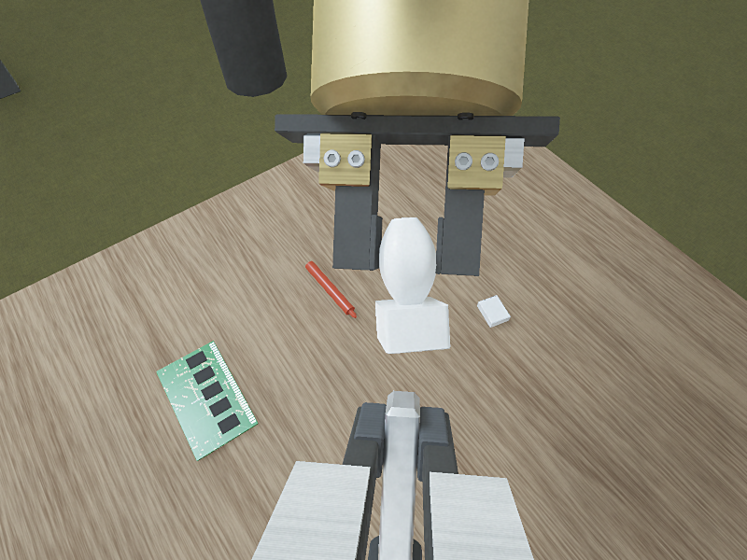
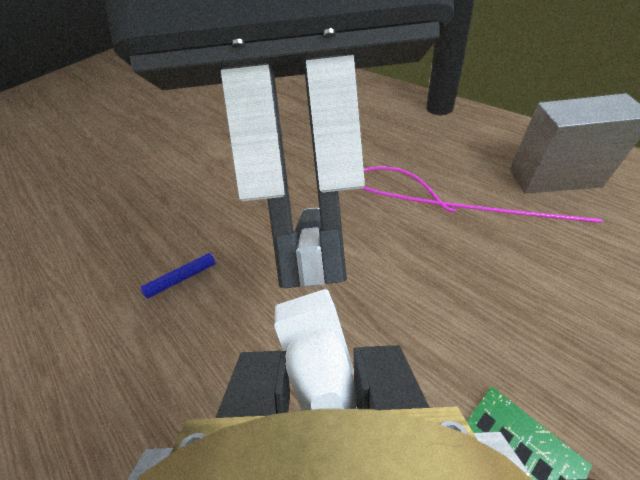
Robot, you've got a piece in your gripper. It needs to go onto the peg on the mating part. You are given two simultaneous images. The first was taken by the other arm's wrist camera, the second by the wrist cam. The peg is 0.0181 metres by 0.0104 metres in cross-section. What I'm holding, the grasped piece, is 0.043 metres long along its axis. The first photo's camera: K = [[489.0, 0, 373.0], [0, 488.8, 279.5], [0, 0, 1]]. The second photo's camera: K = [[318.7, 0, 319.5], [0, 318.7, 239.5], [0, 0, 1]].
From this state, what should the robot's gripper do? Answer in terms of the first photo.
Tilt the piece's rear end 6° right and 2° toward the camera, pivoting on its leading end. Twist it 10° clockwise, as seen from its rear end. Move the piece 1.6 mm left and 20.5 mm toward the camera. Then slide it straight on.
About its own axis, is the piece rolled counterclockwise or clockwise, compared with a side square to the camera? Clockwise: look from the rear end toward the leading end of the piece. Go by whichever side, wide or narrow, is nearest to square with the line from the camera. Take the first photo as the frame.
Counterclockwise
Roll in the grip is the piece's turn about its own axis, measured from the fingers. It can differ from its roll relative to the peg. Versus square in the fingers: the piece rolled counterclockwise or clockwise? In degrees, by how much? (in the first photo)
Counterclockwise, 14°
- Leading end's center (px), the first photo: [411, 342]
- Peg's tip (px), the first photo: [403, 399]
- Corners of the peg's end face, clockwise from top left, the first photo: [393, 390], [414, 391], [414, 408], [391, 407]
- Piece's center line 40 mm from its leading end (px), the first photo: [404, 227]
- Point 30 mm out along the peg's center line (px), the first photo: [408, 304]
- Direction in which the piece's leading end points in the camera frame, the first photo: [0.06, 1.00, 0.07]
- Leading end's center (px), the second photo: [311, 329]
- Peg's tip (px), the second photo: [310, 269]
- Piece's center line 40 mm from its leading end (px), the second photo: [327, 403]
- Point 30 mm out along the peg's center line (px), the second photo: [309, 295]
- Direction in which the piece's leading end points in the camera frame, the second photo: [-0.13, -0.22, 0.97]
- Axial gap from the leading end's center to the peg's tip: 12.9 mm
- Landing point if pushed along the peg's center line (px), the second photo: [311, 315]
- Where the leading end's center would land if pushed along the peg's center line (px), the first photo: [409, 378]
